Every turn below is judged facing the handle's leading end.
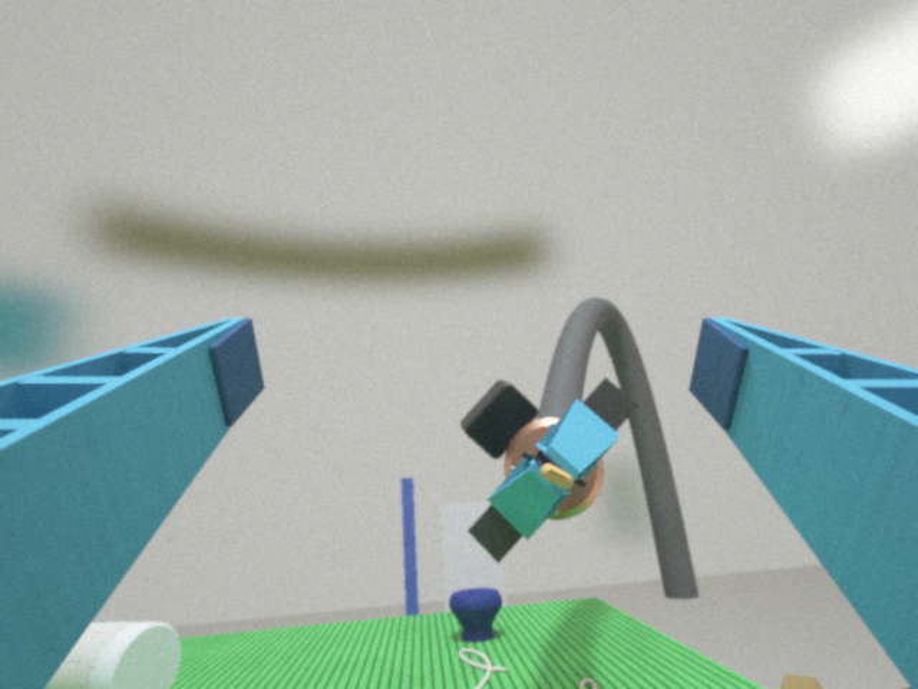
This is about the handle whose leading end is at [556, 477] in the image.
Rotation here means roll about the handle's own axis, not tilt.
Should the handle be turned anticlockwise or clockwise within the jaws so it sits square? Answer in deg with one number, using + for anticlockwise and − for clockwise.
-16.5
